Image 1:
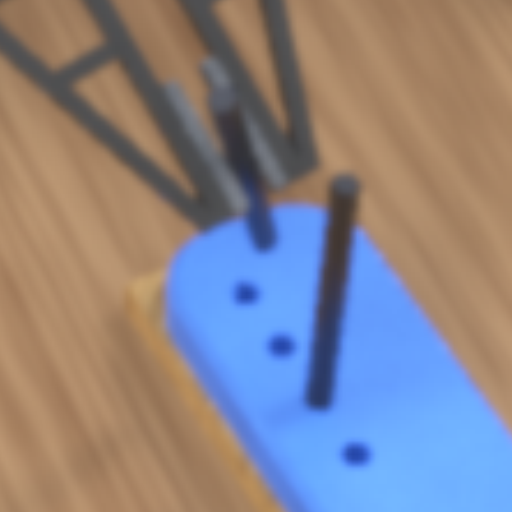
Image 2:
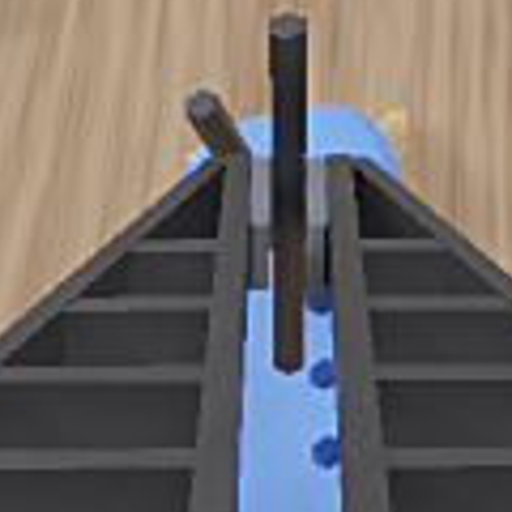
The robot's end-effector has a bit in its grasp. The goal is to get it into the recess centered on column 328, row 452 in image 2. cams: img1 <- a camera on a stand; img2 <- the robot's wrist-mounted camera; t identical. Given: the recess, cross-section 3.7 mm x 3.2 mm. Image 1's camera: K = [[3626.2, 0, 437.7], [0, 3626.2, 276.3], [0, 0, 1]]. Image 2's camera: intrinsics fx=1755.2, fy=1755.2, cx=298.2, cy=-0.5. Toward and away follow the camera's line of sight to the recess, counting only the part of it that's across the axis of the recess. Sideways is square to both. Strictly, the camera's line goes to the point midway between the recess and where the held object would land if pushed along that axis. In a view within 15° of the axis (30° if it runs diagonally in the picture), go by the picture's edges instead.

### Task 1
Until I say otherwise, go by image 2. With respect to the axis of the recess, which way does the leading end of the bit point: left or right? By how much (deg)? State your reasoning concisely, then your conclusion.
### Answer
Leading end at (289, 362)
30 mm back along its center line: (288, 118)
If it were straight, that would be at (171, 191)
The difference has a component of 139.3 px right
At about 12.46 px/mm, that's 139.3 / 12.46 = 11.2 mm
Its rear end leans asin(11.2 / 30) = 22° that way, so its leading end points left
Answer: left, 22 degrees
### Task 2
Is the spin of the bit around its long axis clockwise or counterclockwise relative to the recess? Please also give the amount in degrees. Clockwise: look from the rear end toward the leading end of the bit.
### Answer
Hard to tell from this view: somewhere between 18 degrees clockwise and 14 degrees counterclockwise. I'd look again from closer, or from another side.
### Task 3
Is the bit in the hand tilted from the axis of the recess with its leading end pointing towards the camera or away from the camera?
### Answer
towards
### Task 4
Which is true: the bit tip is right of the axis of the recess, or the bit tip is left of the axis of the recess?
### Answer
right
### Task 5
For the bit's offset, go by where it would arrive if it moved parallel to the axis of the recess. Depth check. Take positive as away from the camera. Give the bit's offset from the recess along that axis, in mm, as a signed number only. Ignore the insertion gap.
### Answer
+2.6
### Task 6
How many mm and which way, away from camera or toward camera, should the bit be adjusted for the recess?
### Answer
2.6 mm toward the camera.
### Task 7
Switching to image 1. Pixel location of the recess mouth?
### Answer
(245, 293)
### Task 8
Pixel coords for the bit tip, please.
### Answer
(264, 240)
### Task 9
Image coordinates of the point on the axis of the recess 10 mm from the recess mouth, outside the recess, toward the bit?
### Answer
(251, 235)
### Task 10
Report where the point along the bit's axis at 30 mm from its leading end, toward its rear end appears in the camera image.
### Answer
(233, 135)
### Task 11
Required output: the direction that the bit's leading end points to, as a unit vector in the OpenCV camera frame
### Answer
[0.06, 0.34, 0.94]
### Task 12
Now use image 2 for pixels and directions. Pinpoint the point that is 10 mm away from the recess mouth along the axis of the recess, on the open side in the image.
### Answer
(296, 406)
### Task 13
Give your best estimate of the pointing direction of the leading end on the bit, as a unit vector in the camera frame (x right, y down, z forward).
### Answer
[0.00, 0.79, 0.61]
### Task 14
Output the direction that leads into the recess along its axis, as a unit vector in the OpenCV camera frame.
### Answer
[0.31, 0.60, 0.73]
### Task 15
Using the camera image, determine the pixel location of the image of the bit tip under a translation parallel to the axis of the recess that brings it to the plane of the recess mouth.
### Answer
(329, 421)
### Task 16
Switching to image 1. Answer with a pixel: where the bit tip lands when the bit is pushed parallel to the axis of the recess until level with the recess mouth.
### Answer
(257, 314)
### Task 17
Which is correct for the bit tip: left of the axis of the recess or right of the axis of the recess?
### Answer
right
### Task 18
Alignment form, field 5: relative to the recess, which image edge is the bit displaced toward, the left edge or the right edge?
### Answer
Right edge
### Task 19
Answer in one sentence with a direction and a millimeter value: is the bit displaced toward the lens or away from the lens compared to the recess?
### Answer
It is displaced 2.8 mm toward the lens.
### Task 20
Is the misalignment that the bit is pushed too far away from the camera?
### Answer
No
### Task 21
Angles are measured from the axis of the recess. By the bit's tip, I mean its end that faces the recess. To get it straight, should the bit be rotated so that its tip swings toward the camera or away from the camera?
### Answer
Toward the camera
